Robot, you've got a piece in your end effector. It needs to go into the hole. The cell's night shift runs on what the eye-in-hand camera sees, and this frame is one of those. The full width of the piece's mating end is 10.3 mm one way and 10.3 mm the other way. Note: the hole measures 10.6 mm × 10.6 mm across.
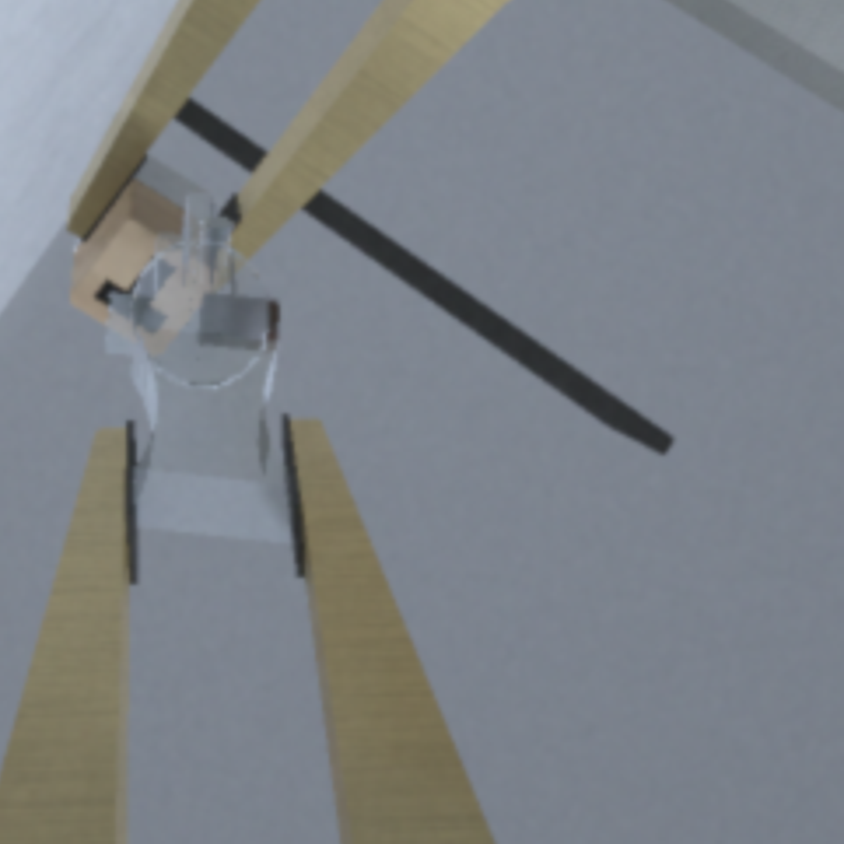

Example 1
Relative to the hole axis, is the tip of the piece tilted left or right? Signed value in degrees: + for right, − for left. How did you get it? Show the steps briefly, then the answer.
Tip at [196, 224]
50 mm back along its center line: [208, 427]
If it were straight, that would be at [208, 427]
The difference has a component of 0.0 px right
At about 9.09 px/mm, that's 0.0 / 9.09 = 0.0 mm
Its rear end leans asin(0.0 / 50) = 0° that way
Answer: 0
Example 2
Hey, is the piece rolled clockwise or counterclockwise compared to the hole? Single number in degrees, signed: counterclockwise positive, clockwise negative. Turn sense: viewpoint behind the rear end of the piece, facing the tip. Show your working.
Across its tip, its midline runs from [160, 220] to [231, 228]
Matched to the hole, that would run from [166, 206] to [225, 243]
So it's rolled about 28° counterclockwise
Answer: 28
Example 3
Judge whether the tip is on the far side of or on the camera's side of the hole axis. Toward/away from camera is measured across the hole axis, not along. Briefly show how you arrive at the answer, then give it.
Tip at [196, 224], hole at [144, 288]
Gap along the axis ≈ 1.2 mm
Pushed straight in, it lands at [195, 221]
Its miss has a component of 66.9 px towards the camera
Scale that way ≈ 6.45 px/mm
Offset = 66.9 / 6.45 = 10.4 mm
Answer: Camera's side
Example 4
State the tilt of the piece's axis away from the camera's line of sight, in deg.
26
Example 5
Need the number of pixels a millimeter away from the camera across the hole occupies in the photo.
6.4
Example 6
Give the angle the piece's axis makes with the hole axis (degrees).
0
